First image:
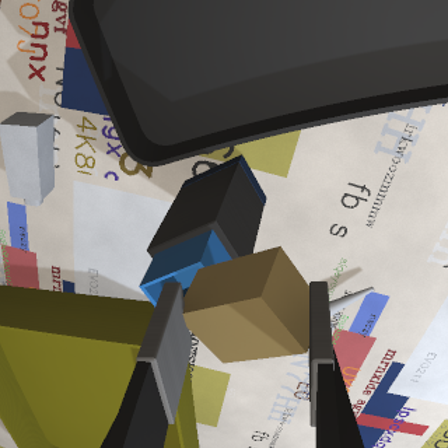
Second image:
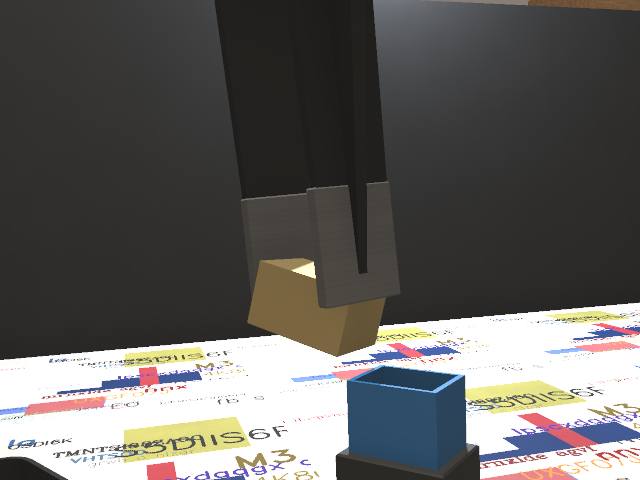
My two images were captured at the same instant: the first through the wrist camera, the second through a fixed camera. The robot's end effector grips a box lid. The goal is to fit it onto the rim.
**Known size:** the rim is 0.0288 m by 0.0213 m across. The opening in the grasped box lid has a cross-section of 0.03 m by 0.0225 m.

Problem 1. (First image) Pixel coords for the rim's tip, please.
(183, 295)

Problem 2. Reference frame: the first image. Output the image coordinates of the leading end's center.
(259, 284)

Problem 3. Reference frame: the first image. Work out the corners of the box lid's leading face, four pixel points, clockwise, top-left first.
(198, 268), (280, 245), (321, 302), (241, 316)

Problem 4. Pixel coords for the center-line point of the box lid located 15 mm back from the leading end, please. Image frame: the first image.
(245, 319)

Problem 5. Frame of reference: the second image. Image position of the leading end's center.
(311, 334)

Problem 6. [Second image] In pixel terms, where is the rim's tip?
(406, 377)

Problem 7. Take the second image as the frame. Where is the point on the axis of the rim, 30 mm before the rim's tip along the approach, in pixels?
(403, 278)

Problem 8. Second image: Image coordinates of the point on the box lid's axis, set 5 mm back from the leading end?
(315, 319)

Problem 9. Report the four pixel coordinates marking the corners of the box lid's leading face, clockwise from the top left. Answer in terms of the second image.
(247, 323), (290, 314), (374, 345), (337, 357)

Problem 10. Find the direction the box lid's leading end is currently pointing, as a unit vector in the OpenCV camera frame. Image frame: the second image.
[-0.21, 0.97, 0.13]

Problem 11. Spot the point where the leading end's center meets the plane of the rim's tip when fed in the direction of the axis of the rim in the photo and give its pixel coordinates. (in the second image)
(313, 365)

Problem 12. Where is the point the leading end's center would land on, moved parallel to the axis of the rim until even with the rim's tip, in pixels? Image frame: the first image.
(262, 266)

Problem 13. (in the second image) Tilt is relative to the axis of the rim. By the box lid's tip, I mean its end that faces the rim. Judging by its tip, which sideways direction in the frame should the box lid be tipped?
Right

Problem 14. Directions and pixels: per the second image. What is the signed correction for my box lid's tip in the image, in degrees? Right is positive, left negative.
14.2°

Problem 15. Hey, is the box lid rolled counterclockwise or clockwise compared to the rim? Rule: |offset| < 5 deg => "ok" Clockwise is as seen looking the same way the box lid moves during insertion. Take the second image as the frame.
ok

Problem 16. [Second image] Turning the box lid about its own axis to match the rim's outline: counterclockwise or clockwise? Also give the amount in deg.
3.5 deg clockwise

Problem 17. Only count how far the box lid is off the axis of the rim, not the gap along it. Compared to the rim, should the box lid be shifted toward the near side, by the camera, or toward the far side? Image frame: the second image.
Toward the near side, 17.5 mm.

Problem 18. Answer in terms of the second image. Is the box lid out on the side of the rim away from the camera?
Yes

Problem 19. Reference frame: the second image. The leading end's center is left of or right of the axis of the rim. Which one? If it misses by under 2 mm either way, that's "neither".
Left

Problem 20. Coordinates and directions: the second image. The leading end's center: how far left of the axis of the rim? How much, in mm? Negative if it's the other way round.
28.9

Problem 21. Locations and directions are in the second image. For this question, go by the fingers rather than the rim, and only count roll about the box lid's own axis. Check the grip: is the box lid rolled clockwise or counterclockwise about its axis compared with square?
Counterclockwise

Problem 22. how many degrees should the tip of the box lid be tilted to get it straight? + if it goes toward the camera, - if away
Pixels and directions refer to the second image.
+3.1°

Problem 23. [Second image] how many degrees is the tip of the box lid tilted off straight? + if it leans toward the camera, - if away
-3.1°
